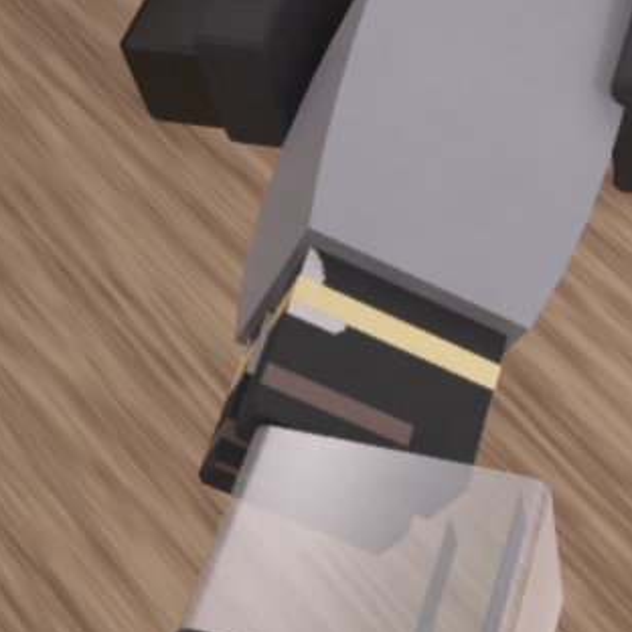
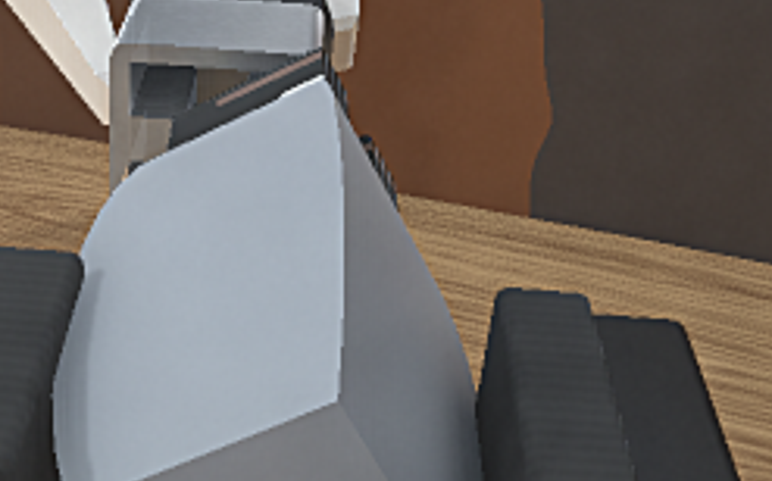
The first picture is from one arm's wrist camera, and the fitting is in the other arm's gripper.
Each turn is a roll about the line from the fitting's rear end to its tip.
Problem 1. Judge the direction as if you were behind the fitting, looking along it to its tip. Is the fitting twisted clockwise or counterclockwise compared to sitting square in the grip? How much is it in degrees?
Counterclockwise, 31°
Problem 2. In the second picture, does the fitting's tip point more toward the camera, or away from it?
Away
